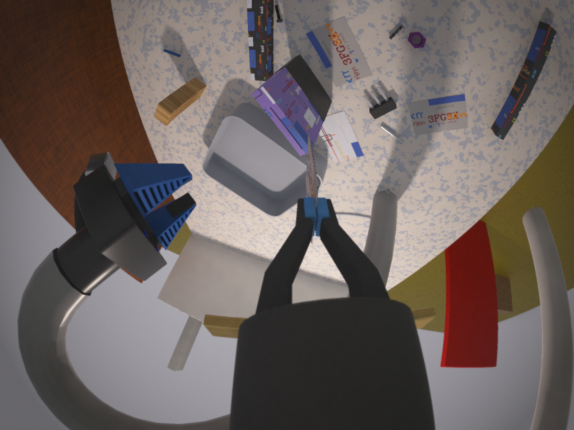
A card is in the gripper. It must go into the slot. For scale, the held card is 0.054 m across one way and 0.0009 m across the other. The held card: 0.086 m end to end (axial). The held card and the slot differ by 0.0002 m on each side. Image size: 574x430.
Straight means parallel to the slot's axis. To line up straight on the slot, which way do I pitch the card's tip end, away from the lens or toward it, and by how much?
Toward the lens, 17°

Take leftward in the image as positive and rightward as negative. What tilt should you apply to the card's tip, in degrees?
-12°

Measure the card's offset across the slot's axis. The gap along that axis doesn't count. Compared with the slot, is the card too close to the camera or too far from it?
Too far

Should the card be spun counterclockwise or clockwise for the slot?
Counterclockwise

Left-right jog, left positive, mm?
31.1 mm

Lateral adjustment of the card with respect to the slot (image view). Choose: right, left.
Left
